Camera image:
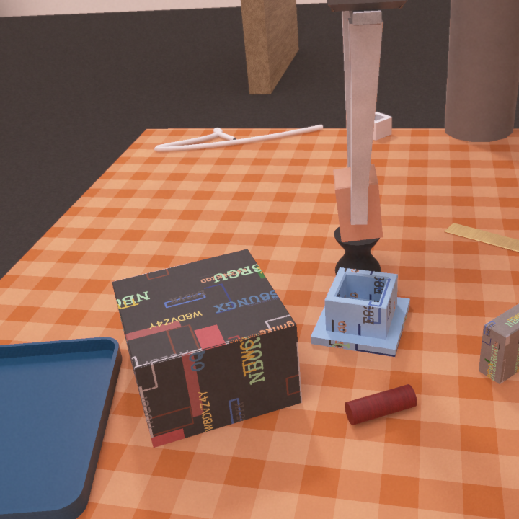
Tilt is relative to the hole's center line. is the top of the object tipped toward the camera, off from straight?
yes
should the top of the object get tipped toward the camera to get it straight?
no
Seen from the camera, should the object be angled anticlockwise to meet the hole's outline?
No
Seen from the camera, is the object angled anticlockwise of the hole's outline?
Yes
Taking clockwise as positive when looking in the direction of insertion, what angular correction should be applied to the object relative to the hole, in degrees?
17°
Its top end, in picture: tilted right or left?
left
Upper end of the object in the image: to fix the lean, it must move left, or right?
right
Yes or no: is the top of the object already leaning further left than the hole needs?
yes
